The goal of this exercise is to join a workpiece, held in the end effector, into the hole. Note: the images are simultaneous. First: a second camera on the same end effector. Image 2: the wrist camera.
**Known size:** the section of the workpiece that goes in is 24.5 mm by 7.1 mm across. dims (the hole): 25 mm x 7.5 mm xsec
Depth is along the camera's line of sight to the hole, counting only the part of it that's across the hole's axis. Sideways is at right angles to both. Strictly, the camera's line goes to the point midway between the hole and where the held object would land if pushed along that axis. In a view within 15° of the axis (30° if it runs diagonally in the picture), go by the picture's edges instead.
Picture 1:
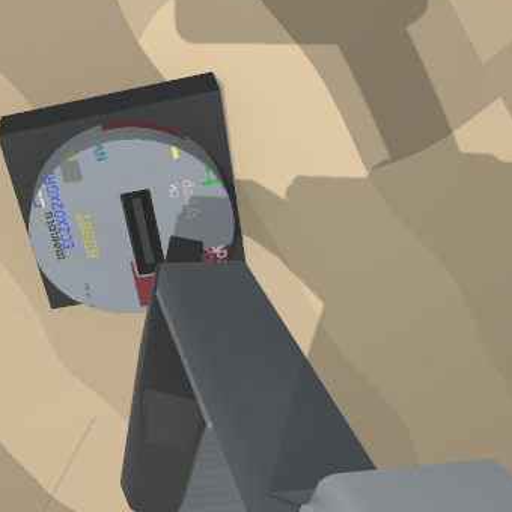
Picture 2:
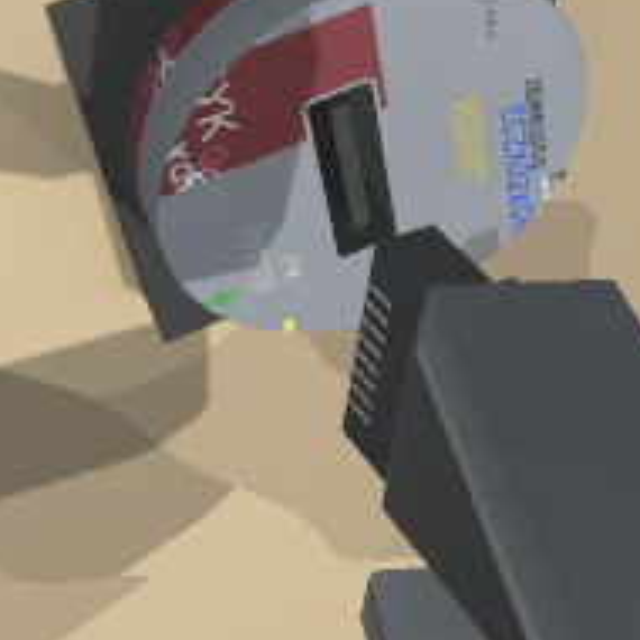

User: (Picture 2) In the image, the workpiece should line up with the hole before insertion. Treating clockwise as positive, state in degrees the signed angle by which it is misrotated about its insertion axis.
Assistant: +19°
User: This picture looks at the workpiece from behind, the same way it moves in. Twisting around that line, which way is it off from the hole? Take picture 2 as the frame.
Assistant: Clockwise.
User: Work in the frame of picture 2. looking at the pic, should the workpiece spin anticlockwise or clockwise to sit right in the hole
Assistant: anticlockwise
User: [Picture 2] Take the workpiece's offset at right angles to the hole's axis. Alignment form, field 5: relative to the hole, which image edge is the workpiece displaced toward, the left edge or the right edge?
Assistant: Left edge
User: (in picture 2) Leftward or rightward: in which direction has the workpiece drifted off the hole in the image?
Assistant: Leftward
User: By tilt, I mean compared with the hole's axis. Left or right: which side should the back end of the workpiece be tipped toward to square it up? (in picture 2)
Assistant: Left
